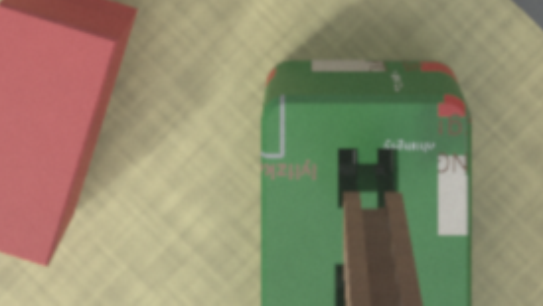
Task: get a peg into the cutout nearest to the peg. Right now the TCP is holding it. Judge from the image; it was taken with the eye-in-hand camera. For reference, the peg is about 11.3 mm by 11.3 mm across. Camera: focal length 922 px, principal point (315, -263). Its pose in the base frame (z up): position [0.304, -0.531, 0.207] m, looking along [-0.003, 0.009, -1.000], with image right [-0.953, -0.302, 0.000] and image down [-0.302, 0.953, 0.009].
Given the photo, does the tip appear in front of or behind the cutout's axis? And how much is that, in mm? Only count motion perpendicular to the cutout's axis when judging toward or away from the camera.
3.6 mm behind
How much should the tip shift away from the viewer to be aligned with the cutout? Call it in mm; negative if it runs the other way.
-3.6
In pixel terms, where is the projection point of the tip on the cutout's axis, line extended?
(370, 201)
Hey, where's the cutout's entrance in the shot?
(368, 178)
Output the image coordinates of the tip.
(372, 220)
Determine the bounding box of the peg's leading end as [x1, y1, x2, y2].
[343, 191, 402, 249]
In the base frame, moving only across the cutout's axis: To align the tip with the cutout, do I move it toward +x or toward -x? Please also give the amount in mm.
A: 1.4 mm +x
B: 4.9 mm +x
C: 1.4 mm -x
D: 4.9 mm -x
A
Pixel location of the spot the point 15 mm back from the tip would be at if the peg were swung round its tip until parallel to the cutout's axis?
(377, 266)
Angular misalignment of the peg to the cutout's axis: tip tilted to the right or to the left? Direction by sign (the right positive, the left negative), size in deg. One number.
0.0
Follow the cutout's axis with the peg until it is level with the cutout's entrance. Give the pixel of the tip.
(369, 195)
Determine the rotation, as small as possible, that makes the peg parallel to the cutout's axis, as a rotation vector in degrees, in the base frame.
[0, 0, 0]
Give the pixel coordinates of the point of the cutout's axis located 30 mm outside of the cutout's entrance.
(378, 263)
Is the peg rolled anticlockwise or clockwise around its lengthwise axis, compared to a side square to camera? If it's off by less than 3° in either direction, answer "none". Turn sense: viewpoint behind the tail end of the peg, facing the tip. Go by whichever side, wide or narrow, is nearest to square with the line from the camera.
Clockwise
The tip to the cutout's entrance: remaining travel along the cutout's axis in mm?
9.4 mm
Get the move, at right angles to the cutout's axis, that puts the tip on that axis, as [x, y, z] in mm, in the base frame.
[1.4, -3.3, 0.0]
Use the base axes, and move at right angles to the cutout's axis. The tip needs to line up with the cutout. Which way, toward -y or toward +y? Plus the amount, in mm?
3.3 mm -y
